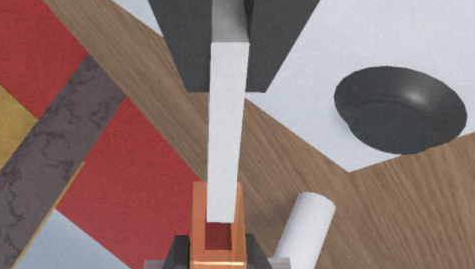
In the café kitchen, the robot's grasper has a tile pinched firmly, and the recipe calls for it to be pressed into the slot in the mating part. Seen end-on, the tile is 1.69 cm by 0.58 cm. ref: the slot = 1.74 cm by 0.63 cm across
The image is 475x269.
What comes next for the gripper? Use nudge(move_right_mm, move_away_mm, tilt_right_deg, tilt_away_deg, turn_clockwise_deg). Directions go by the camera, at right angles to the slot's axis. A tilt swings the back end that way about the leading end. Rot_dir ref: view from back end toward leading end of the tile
nudge(0.0, 0.0, 0, 0, 0)
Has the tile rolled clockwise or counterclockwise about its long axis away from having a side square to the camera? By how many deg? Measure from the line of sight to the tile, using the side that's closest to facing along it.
counterclockwise, 3°
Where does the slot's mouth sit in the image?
(217, 219)
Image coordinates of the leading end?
(219, 192)
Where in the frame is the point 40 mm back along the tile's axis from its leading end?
(226, 47)
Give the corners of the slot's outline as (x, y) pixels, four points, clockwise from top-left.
(204, 191), (229, 191), (231, 250), (204, 249)
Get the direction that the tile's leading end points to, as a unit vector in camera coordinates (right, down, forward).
[0.02, 0.69, 0.72]
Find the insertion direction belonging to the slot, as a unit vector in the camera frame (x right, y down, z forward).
[0.02, 0.69, 0.72]
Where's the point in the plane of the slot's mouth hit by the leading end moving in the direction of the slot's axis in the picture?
(217, 219)
